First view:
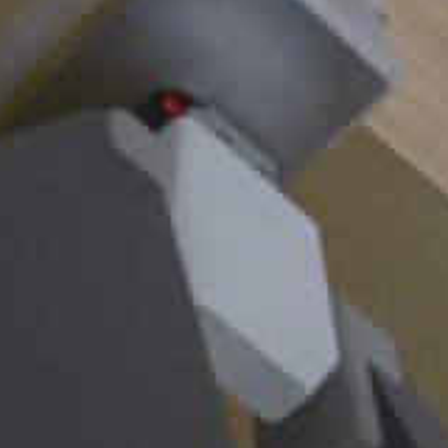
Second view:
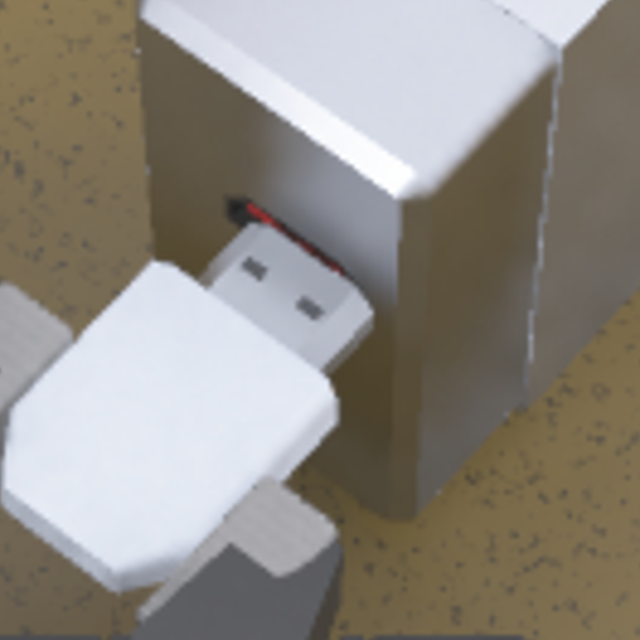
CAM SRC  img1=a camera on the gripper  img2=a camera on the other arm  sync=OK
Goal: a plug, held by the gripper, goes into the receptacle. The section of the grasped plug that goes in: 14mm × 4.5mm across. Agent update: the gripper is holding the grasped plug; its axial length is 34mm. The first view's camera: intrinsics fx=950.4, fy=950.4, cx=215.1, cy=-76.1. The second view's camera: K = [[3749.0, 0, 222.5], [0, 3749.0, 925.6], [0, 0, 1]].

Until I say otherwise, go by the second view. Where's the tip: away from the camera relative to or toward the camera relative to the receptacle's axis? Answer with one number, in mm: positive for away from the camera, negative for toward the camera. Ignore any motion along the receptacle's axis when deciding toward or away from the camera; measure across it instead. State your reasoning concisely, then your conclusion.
The second view: tip at (313, 268), receptacle at (293, 248)
The first view: tip at (229, 147), receptacle at (199, 134)
Let g be the gap along the axis, d the offset away from the second view's camera, and s the offset to the right in the second view
s ≈ 2.4 mm
In the second view it looks 0.1 mm out along the axis: 0.92 g + 0.39 d = 0.1
In the first view it looks 3.5 mm across the axis (right is positive): -0.89 d + 0.46 s = 3.5
Solving: g = 1.2 mm, d = -2.7 mm
Answer: -2.7
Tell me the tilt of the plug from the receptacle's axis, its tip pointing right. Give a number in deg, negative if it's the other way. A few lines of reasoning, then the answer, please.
Tip at (313, 268)
30 mm back along its center line: (88, 507)
If it were straight, that would be at (88, 507)
The difference has a component of 0.0 px right
At about 11.83 px/mm, that's 0.0 / 11.83 = 0.0 mm
Its tail end leans asin(0.0 / 30) = 0° that way
Answer: 0
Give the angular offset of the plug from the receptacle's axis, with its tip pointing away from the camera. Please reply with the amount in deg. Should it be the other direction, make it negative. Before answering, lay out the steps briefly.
If it were straight, the plug would be seen about 67° from end-on
It's seen about 67° from end-on
Its tail end leans 67 - 67 = 0°
Answer: 0
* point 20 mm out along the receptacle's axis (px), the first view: (196, 239)
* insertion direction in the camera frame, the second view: [0.64, -0.72, 0.25]
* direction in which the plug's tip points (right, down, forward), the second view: [0.64, -0.72, 0.25]
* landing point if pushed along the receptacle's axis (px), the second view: (322, 258)
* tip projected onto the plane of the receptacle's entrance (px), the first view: (229, 142)
